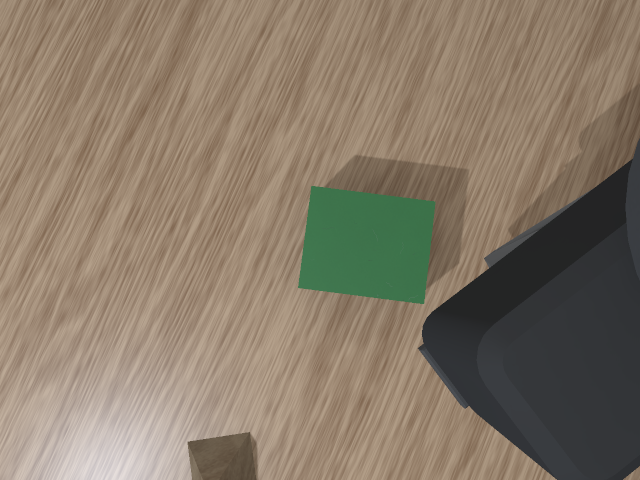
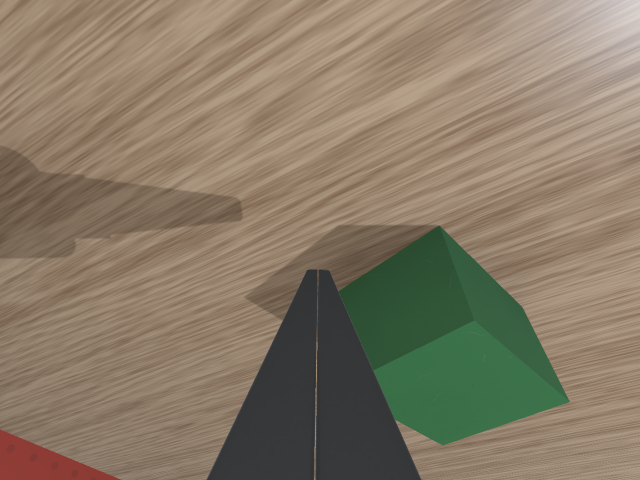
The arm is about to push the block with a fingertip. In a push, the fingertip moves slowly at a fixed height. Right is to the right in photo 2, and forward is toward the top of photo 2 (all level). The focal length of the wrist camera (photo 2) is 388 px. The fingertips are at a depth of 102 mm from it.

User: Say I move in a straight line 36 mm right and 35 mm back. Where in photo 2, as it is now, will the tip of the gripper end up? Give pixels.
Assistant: (430, 354)

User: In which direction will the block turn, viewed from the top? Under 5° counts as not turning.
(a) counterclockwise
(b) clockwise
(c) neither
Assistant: c

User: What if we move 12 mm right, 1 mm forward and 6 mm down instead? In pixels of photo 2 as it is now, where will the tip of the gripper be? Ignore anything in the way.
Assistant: (360, 261)
